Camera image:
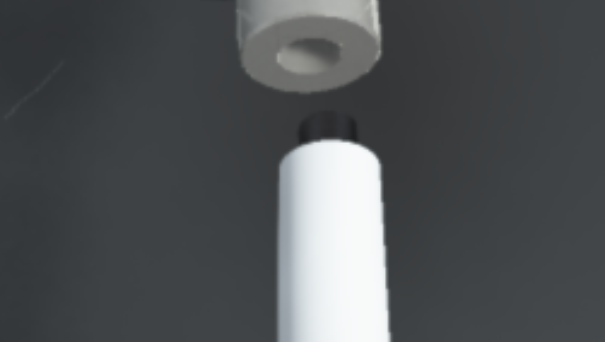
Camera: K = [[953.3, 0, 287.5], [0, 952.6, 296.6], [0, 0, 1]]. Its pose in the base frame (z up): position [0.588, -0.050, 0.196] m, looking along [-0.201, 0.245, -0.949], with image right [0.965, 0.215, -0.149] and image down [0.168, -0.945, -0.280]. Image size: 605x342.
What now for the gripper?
Tilt the grasped component's rear end 2 deg right and 8 deg away from the camera, pivoting on its tip. Shift the grasped component 1.5 mm left. Then push it straight in.
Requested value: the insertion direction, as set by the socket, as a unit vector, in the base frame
[-0.28, 0.96, -0.03]
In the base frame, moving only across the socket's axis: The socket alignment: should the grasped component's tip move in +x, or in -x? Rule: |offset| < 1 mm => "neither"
-x
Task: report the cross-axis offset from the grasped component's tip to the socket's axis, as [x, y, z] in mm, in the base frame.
[-1.5, -0.4, 0.1]
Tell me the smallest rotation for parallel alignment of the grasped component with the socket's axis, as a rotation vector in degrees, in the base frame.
[8, 2, 2]
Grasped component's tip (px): [328, 127]
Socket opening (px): [310, 56]
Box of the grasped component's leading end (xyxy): [298, 109, 357, 145]
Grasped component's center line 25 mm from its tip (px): [333, 315]
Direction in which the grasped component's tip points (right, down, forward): [0.00, -0.89, 0.45]
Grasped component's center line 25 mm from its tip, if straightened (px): [343, 326]
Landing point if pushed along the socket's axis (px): [322, 55]
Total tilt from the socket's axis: 9 deg
